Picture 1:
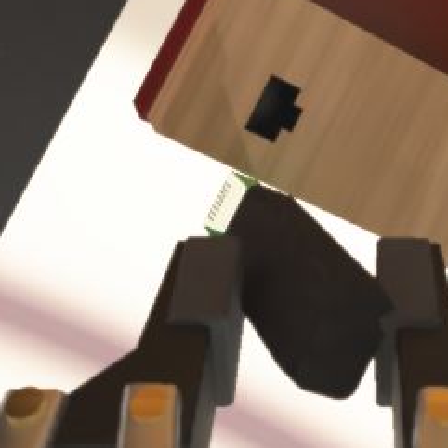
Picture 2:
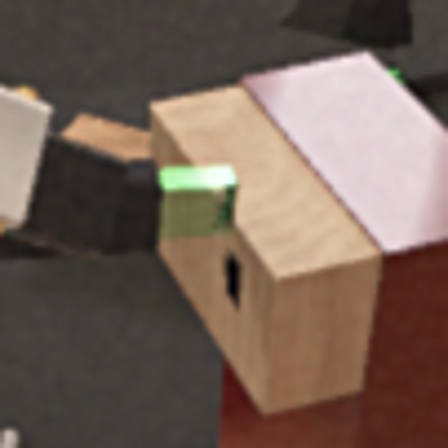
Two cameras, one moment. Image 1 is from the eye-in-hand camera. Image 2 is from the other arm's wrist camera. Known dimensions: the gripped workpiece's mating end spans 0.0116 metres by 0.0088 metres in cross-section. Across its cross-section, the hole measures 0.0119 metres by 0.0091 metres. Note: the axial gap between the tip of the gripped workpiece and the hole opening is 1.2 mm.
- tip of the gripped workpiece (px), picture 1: [230, 202]
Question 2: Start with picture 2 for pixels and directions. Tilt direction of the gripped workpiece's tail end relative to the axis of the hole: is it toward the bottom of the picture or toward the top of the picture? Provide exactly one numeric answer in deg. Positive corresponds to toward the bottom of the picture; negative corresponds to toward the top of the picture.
-9
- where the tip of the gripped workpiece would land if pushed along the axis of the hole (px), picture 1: [229, 200]
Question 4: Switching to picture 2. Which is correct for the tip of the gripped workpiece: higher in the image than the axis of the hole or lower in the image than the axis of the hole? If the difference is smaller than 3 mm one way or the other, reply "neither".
higher
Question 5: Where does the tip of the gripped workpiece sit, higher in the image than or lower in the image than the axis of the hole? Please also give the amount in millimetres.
higher, 15.6 mm
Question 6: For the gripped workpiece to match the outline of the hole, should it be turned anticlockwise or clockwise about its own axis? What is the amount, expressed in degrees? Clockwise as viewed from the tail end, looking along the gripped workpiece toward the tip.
clockwise, 1 deg
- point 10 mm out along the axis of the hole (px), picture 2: [188, 290]
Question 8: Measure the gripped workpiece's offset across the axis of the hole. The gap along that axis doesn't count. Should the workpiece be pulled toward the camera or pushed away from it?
pushed
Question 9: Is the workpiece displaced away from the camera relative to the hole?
No
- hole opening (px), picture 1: [272, 108]
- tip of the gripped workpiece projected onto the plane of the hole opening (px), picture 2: [238, 199]
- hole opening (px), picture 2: [234, 280]
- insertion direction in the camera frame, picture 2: [0.95, -0.24, 0.20]
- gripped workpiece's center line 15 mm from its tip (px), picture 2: [156, 205]
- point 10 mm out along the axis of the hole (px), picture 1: [284, 115]
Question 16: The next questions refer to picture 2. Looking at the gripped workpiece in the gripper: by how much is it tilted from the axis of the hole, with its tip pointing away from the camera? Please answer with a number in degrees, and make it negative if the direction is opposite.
-6
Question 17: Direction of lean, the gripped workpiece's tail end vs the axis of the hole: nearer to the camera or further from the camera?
further
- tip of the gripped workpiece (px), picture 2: [232, 201]
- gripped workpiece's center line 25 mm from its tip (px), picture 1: [273, 255]
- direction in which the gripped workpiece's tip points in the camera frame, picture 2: [0.99, -0.07, 0.11]
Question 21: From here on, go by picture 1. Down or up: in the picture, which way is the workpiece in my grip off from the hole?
down
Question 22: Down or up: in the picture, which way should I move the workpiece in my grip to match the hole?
up
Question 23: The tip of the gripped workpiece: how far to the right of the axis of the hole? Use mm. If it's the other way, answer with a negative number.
-8.7
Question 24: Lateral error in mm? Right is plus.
-8.7 mm
